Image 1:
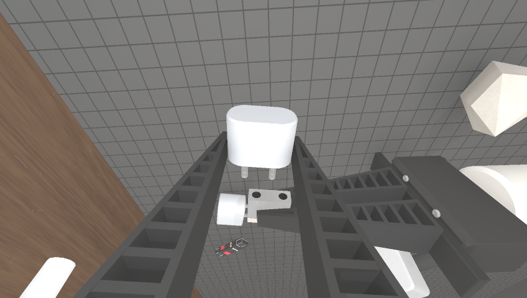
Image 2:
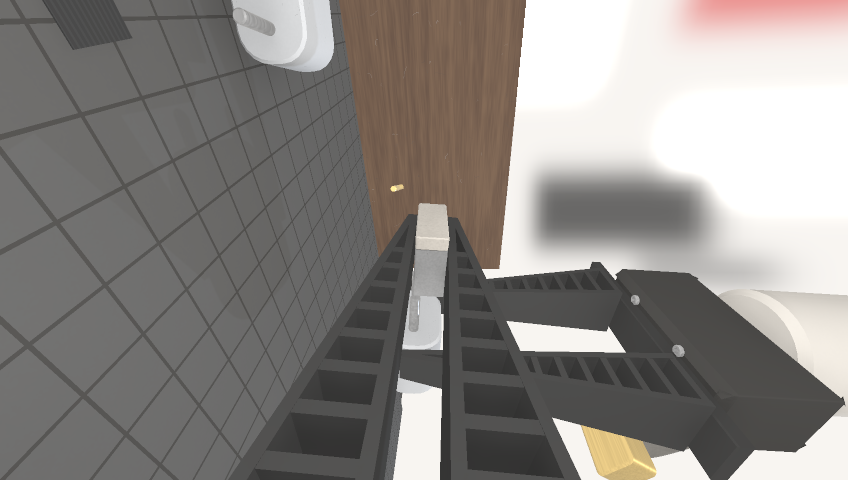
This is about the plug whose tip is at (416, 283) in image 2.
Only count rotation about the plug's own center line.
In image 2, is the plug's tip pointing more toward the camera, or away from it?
Toward
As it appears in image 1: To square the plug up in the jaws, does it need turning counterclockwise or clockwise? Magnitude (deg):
0°
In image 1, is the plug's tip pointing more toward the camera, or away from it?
Away
